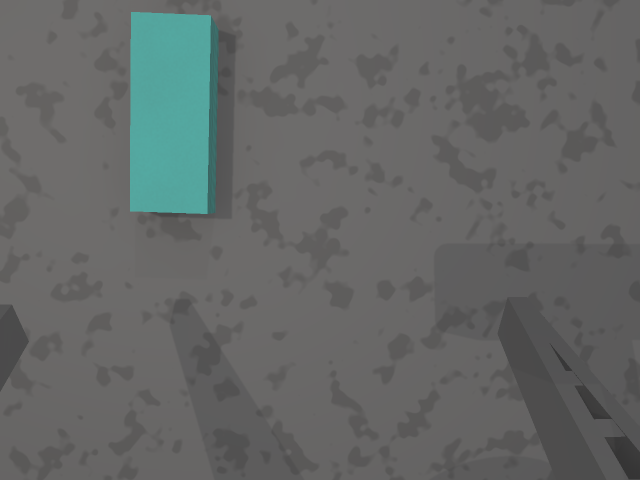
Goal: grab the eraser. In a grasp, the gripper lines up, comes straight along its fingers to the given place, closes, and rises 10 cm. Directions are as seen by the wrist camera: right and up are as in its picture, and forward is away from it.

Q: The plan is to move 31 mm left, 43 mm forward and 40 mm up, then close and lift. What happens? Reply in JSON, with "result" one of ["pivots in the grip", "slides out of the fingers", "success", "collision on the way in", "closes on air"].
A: {"result": "success"}
